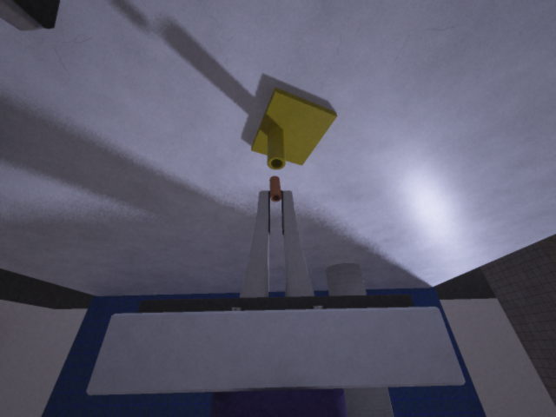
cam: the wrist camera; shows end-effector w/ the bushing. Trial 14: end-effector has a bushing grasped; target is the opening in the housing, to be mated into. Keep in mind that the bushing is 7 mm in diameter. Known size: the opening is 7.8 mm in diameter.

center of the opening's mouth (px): [276, 163]
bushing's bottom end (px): [274, 180]
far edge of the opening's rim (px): [276, 167]
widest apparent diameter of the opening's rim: 12 px
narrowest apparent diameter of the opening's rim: 8 px
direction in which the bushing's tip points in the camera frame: [-0.06, -0.67, 0.74]
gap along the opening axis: 7 mm
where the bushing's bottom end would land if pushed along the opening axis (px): [274, 172]
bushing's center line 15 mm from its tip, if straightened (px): [274, 197]
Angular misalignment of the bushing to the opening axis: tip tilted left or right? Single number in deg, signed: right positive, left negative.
-3
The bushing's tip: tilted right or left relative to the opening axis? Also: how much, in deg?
left, 3 degrees
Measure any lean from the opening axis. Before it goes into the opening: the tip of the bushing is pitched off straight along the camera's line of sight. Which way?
Away from the lens
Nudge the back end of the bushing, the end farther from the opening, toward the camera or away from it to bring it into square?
Away from it
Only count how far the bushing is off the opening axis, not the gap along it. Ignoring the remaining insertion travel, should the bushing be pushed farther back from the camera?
No.
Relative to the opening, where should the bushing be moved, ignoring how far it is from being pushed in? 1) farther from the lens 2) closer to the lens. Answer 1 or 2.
2
